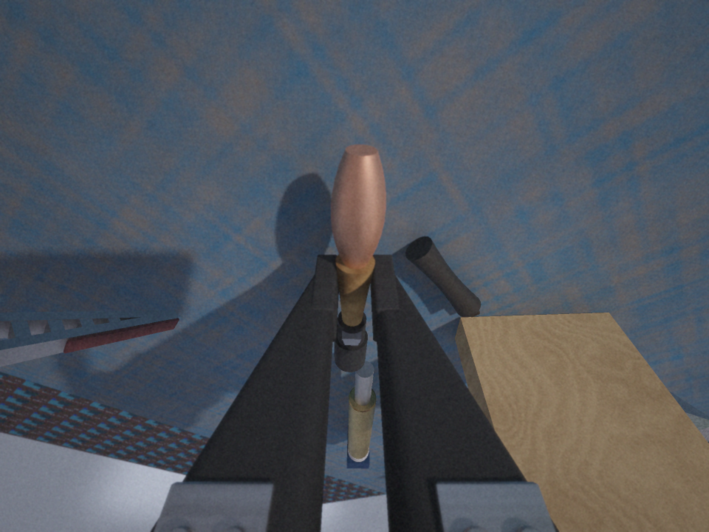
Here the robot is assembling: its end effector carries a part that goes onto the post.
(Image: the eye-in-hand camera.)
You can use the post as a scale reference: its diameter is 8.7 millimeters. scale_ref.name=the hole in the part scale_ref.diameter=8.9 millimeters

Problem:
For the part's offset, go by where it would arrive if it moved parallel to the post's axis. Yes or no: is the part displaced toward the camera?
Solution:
Yes
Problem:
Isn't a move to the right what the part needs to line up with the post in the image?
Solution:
Yes
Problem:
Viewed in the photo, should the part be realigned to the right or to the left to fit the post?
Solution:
Right
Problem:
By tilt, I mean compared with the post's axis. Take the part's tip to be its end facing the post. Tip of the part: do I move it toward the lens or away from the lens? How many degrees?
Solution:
Away from the lens, 2°
